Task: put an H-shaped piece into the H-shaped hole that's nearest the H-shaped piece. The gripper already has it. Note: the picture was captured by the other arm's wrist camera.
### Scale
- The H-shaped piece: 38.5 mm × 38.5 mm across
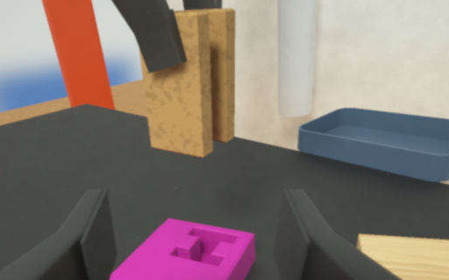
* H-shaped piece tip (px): [193, 143]
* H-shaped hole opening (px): [204, 244]
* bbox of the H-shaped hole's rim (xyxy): [172, 227, 236, 264]
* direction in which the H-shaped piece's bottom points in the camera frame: [0.05, 0.85, 0.53]
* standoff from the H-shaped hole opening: 79 mm
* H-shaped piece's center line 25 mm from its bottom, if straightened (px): [189, 103]
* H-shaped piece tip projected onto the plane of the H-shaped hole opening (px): [204, 243]

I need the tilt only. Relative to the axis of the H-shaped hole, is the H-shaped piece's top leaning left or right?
right

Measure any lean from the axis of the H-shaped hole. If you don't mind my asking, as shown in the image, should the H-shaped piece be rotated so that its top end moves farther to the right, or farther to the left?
Its top end should move 3° farther to the left.

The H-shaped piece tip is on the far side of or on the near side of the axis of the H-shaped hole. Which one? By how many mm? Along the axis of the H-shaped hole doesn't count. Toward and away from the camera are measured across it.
far side, 1 mm

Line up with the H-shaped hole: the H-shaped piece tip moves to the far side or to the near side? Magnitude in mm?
near side, 1 mm

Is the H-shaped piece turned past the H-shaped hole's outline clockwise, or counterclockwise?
clockwise

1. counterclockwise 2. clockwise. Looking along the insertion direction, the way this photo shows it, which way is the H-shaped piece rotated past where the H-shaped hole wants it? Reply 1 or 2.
2

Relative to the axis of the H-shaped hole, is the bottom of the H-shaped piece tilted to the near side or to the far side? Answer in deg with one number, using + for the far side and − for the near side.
2

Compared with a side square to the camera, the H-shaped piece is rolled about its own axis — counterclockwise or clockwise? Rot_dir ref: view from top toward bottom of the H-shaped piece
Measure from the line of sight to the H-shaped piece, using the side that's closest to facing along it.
clockwise
